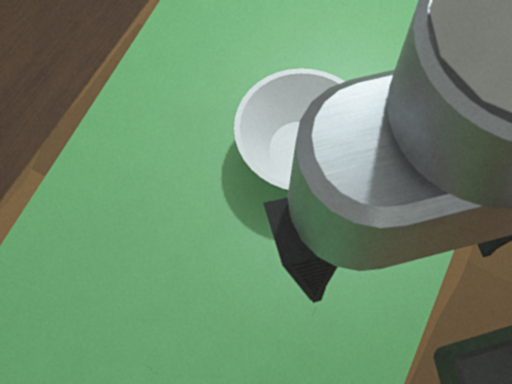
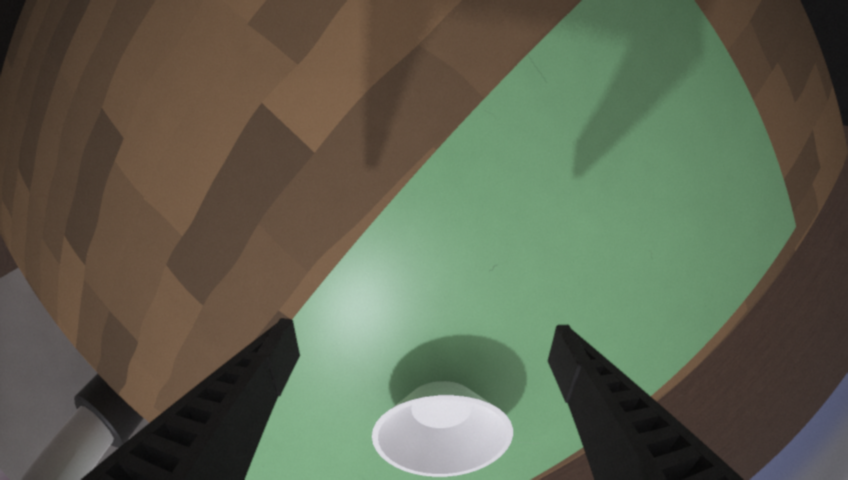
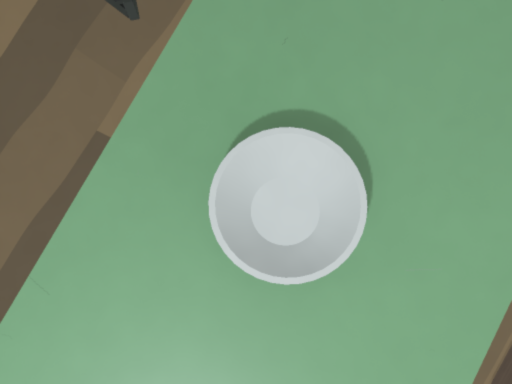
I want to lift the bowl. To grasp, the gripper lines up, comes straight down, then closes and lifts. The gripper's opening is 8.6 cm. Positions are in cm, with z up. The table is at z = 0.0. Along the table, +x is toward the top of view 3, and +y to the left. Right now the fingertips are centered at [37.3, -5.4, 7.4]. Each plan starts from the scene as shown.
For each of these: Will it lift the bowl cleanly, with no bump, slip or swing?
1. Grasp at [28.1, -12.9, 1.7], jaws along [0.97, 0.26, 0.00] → No.
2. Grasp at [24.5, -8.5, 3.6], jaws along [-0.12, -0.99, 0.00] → No.
